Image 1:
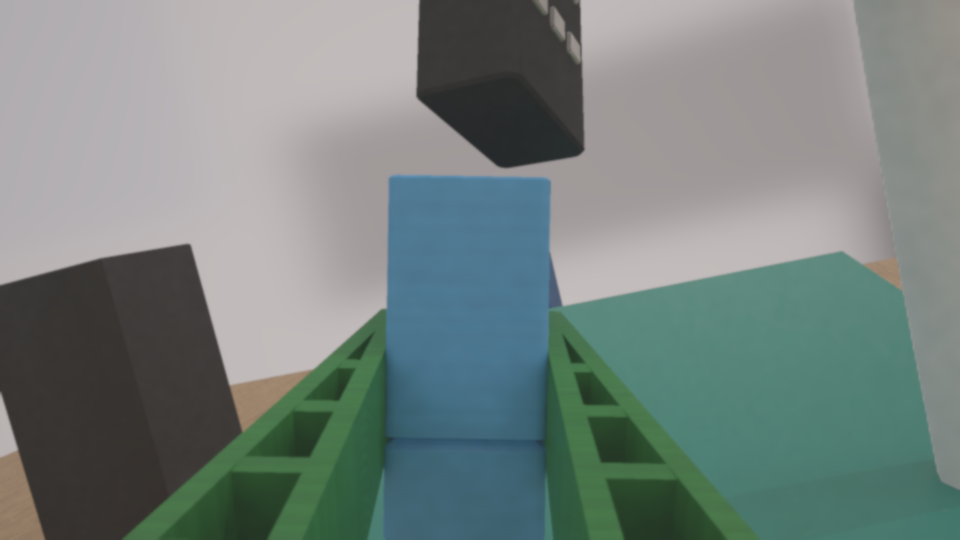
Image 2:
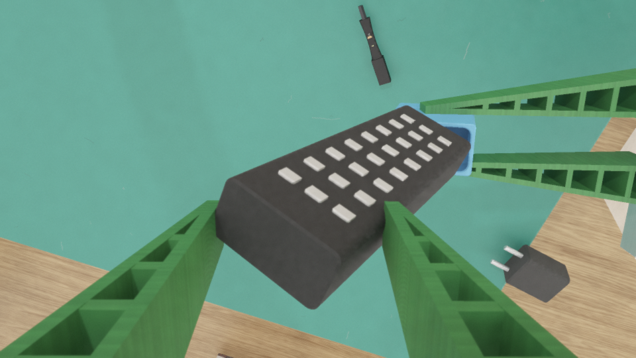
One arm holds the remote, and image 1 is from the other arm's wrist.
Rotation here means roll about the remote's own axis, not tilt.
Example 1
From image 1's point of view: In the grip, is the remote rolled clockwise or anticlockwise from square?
anticlockwise
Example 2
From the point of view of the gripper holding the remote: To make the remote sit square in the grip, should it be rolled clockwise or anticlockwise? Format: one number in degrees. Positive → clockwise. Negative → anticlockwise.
-24
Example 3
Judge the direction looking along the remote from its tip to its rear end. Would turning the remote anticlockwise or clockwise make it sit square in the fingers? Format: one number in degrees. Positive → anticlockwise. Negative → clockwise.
-24
